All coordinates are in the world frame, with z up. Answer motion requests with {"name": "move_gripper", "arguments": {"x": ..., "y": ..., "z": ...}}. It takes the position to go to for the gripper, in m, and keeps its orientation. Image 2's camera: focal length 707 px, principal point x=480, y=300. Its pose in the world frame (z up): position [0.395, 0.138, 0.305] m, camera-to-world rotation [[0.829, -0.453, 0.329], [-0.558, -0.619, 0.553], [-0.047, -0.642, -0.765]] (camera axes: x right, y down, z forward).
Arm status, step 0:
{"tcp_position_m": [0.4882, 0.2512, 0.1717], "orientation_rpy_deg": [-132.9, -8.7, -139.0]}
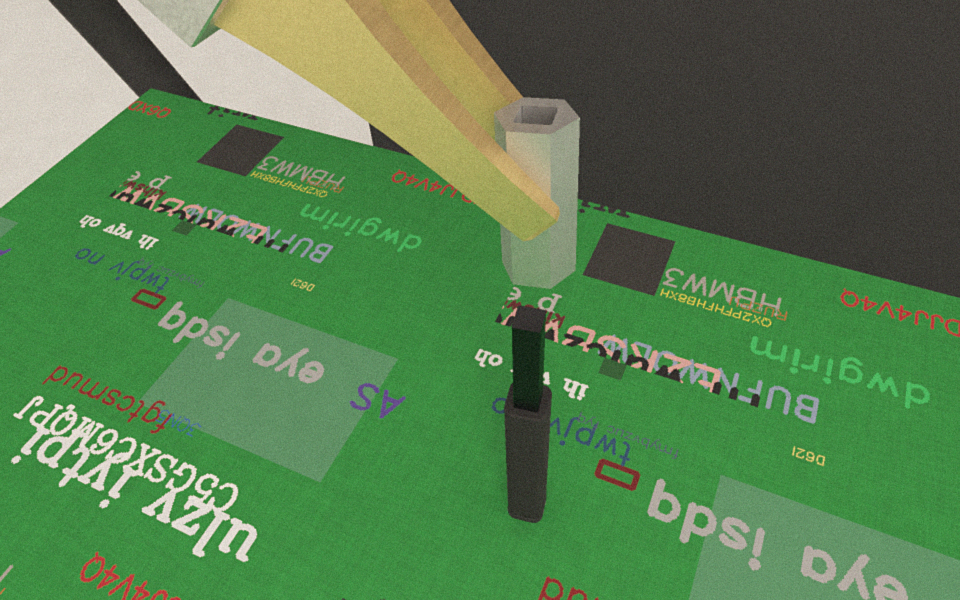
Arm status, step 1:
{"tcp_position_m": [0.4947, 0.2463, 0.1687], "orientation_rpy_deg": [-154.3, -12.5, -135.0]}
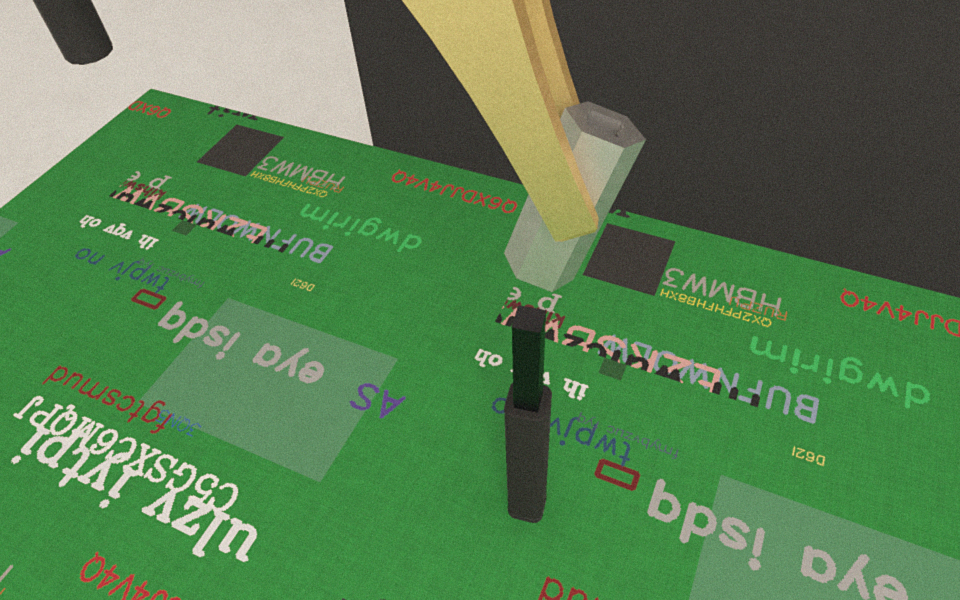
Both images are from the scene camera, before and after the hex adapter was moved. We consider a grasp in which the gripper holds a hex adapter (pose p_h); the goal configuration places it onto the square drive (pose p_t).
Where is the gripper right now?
[0.4947, 0.2463, 0.1687]
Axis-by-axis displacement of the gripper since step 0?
[0.0065, -0.0049, -0.0030]
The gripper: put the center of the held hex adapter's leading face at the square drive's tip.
{"name": "move_gripper", "arguments": {"x": 0.4911, "y": 0.2460, "z": 0.1467}}
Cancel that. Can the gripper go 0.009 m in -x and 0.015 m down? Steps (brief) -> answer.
Now at [0.4947, 0.2463, 0.1687]
Move by [-0.0090, 0.0000, -0.0150]
x: 0.4947 - 0.0090 = 0.4857
y: 0.2463 + 0.0000 = 0.2463
z: 0.1687 - 0.0150 = 0.1537
=> {"name": "move_gripper", "arguments": {"x": 0.4857, "y": 0.2463, "z": 0.1537}}
